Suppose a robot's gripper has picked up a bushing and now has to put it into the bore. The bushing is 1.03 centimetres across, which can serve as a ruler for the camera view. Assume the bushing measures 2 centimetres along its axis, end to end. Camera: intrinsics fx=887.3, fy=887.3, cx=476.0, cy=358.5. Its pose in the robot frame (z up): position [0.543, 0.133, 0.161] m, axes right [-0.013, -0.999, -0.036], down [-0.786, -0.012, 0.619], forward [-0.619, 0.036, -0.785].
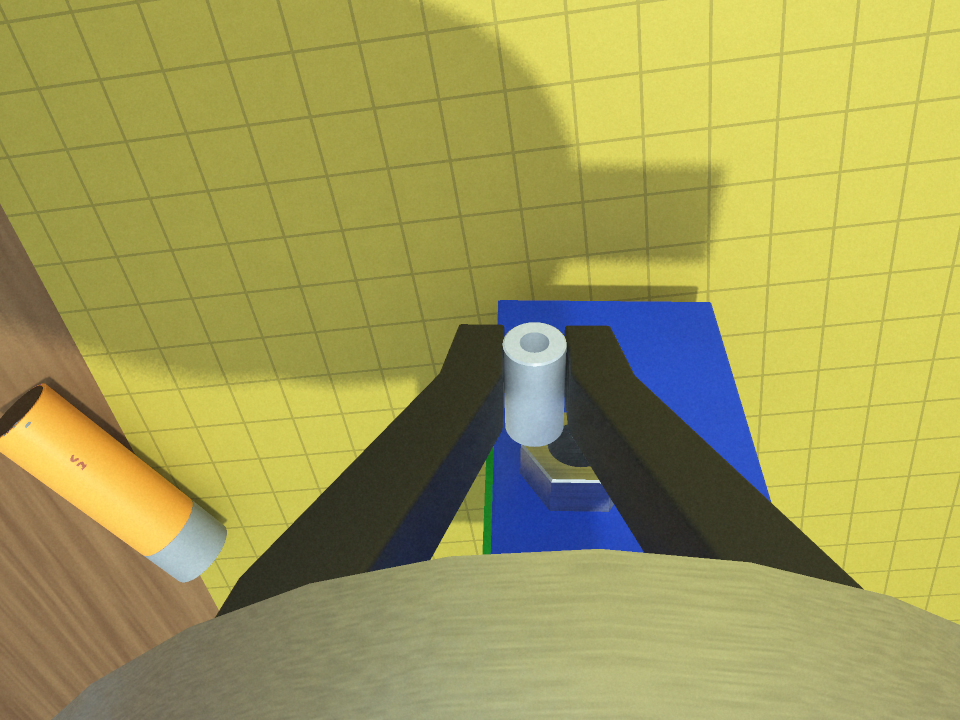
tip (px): (534, 424)
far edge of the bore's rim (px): (579, 423)
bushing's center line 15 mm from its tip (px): (534, 364)
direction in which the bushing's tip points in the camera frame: [0.04, 0.71, 0.70]
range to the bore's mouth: 16.5 cm
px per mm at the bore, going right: 5.5
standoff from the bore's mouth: 6.7 mm
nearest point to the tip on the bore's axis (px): (581, 417)
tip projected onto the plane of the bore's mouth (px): (533, 451)
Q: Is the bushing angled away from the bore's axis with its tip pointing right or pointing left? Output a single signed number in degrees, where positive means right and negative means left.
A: 1
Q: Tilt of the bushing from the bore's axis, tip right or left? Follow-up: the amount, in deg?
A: right, 1°
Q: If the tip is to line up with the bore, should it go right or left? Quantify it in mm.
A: right, 8.2 mm
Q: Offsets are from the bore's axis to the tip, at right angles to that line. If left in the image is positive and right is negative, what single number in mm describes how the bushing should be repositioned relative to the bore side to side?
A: -8.2 mm
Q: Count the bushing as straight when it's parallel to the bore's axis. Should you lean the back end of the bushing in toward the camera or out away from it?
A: away
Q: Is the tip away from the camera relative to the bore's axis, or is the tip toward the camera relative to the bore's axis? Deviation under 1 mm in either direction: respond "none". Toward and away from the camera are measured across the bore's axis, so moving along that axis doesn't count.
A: toward
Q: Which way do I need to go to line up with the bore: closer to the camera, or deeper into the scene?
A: Deeper into the scene.
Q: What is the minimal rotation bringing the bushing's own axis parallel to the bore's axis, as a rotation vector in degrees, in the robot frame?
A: [0, 6, -2]
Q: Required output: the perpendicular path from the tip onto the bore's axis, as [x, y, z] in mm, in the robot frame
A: [0.0, -8.4, -1.9]
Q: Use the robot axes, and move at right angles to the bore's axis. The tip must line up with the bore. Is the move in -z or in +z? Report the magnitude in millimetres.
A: -z, 1.9 mm
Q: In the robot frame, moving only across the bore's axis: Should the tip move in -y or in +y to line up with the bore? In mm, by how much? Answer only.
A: -y, 8.4 mm
